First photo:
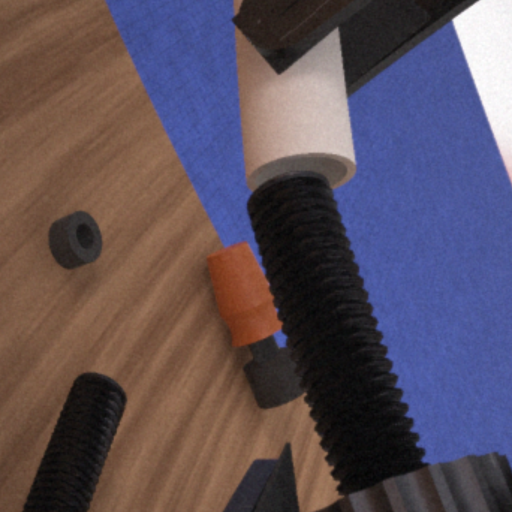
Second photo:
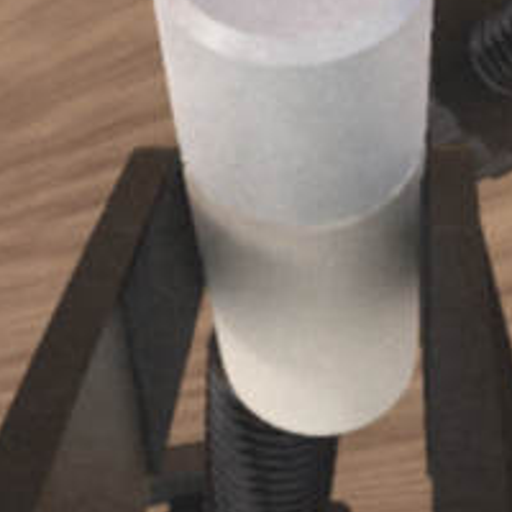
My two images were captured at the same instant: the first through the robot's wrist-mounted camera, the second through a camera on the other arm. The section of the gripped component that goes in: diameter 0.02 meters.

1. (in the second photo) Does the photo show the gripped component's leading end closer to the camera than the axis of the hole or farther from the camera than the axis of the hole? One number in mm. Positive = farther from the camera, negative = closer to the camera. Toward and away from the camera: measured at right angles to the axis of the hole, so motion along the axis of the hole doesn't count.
2.9

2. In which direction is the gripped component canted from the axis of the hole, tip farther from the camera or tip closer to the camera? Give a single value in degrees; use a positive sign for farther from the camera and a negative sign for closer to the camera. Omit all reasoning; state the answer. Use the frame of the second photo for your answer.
10

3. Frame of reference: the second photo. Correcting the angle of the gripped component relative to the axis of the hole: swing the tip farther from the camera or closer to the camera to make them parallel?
Closer

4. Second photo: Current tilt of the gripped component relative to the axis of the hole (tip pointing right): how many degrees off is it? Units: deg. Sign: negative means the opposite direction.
7

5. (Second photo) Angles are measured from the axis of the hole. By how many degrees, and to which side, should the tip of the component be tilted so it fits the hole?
7° to the left

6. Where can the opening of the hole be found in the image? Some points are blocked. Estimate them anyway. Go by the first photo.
x=301, y=176

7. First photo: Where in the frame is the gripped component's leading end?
x=287, y=194

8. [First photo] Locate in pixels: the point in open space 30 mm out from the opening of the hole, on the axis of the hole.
x=318, y=303

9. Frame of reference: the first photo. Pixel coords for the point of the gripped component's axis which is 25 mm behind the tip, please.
x=318, y=293

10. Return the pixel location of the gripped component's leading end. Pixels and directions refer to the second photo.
x=278, y=349

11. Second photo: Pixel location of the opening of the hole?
x=319, y=345

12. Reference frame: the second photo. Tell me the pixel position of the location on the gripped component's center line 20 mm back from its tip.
x=272, y=430

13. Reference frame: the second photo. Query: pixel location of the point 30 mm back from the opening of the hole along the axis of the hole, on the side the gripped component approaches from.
x=327, y=434

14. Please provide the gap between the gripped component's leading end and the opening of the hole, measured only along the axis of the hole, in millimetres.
5.8

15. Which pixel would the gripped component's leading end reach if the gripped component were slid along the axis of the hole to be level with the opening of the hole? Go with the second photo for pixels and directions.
x=275, y=330

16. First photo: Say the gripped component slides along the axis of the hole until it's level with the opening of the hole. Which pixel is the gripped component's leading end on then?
x=284, y=170

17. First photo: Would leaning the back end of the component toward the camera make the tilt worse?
Yes

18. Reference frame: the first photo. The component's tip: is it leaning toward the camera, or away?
away

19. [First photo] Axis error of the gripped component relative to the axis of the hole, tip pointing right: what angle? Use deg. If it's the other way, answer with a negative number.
-9
